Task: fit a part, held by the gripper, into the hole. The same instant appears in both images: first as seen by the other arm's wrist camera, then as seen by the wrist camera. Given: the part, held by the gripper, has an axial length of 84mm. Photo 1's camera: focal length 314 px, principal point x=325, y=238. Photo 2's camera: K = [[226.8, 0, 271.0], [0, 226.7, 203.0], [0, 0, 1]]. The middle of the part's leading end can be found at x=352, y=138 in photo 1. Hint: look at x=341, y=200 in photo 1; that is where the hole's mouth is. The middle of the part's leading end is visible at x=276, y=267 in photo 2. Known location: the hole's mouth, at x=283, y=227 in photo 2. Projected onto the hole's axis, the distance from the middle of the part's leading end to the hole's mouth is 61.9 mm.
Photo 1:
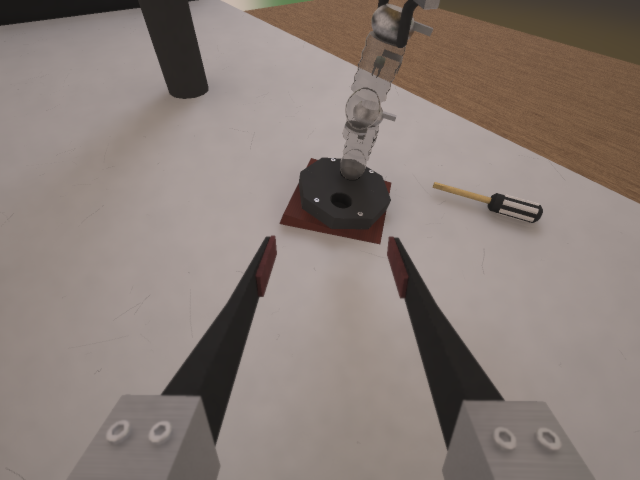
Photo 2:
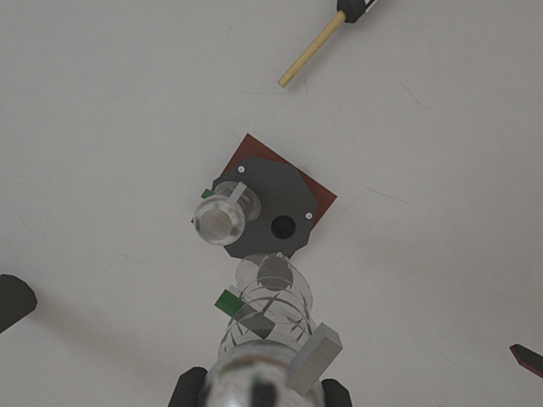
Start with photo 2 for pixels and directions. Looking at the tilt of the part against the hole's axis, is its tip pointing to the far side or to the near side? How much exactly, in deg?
Far side, 6 deg
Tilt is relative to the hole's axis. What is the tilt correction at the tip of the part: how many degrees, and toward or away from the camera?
6° toward the camera
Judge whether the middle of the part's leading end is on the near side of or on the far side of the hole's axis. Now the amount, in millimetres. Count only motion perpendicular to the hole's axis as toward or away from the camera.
Far side, 3.2 mm
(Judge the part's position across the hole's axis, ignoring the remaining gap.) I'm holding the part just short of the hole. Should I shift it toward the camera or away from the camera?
I should shift it toward the camera.
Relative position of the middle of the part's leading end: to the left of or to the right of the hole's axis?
Left
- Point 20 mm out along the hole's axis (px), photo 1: x=346, y=183
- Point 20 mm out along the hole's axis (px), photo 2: x=283, y=235
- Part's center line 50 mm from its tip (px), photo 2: x=270, y=326
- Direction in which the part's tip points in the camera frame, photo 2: [0.06, -0.10, 0.99]
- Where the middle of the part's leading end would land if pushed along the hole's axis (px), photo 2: x=277, y=231
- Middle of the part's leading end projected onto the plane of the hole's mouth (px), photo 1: x=336, y=196
